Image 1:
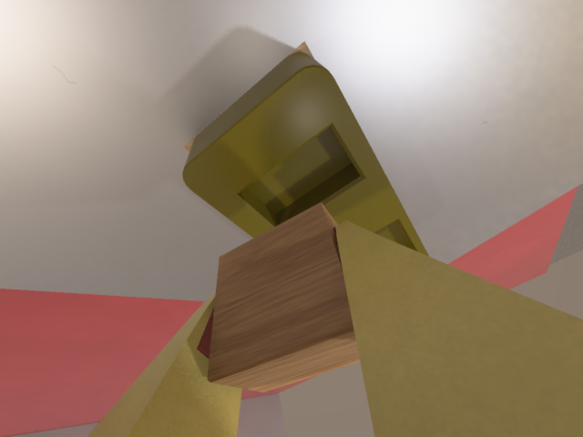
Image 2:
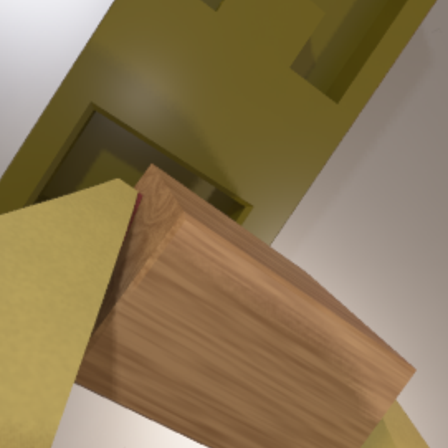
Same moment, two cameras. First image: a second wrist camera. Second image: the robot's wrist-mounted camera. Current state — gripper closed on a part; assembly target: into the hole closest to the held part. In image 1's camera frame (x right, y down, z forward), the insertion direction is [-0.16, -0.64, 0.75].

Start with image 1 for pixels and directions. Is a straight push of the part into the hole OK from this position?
No. Tilt the part's back end 2 deg right and 4 deg closer to the camera, pivoting on its leading end. Twist it 3 deg counterclockwise, as seen from its back end. Shift the part 13 mm right and 7 mm closer to the camera. Then slide it straight in.

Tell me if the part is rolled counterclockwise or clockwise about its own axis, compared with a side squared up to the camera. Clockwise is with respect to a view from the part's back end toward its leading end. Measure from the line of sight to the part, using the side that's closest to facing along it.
Counterclockwise
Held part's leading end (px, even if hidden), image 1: (285, 246)
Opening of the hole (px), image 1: (300, 186)
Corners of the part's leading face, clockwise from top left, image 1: (221, 255), (319, 202), (346, 238), (259, 280)
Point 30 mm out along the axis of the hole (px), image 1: (313, 227)
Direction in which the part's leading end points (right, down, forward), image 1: [-0.14, -0.70, 0.70]
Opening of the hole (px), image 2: (144, 207)
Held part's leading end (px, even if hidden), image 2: (200, 265)
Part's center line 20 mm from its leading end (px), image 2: (219, 300)
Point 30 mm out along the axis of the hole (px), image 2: (144, 237)
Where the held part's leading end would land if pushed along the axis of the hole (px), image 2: (188, 230)
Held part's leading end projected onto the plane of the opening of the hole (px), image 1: (277, 204)

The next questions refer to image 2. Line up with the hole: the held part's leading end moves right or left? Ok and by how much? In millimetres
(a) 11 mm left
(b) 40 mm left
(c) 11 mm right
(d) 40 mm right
a
